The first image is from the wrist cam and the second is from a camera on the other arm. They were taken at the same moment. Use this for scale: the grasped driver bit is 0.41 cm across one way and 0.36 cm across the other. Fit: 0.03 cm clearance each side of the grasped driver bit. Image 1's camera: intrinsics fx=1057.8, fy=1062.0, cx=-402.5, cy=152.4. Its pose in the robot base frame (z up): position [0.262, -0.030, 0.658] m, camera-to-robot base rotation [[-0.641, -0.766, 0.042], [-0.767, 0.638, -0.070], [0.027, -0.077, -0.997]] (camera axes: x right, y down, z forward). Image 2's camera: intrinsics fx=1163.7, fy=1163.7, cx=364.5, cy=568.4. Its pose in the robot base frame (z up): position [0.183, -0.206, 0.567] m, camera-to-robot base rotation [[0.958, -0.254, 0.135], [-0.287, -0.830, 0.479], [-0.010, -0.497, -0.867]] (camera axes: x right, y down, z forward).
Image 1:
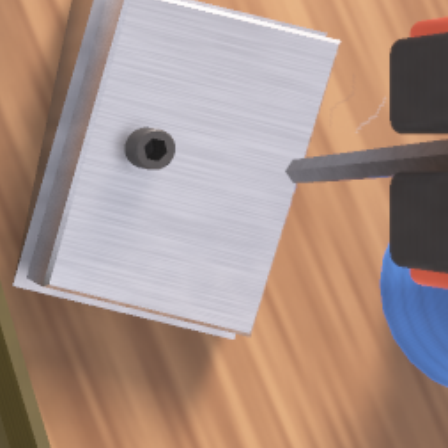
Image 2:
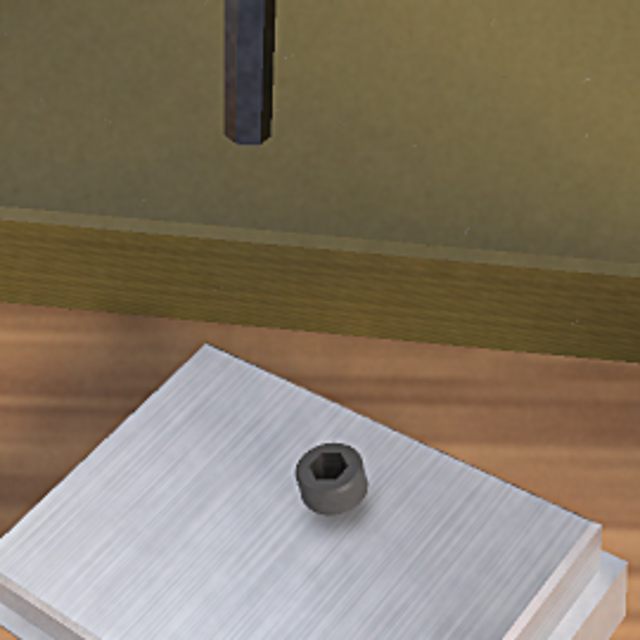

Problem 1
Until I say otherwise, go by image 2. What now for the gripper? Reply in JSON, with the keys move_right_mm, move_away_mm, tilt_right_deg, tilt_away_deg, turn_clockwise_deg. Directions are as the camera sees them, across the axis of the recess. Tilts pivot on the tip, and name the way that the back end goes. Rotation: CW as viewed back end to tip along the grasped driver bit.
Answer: {"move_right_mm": -0.5, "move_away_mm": 0.2, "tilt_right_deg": -15, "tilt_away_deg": -8, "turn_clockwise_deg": 14}
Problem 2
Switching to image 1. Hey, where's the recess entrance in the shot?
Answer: [155, 149]
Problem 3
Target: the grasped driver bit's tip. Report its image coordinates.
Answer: [299, 171]
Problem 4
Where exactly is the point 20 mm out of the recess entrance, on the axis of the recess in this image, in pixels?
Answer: [213, 159]
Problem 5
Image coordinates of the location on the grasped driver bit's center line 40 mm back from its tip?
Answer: [422, 158]
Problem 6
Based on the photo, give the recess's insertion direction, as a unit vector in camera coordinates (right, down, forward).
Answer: [0.01, -0.09, 1.00]
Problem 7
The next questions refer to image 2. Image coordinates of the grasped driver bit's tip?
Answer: [247, 138]
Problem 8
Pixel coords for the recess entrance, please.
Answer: [328, 466]
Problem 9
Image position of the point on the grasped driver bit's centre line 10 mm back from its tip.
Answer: [249, 18]
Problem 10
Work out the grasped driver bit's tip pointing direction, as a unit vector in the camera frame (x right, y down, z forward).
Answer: [-0.09, 0.72, 0.69]
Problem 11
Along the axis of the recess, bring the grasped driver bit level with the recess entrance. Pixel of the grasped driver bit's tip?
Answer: [333, 466]
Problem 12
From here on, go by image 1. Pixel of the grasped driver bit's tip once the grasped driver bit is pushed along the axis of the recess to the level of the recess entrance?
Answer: [154, 147]
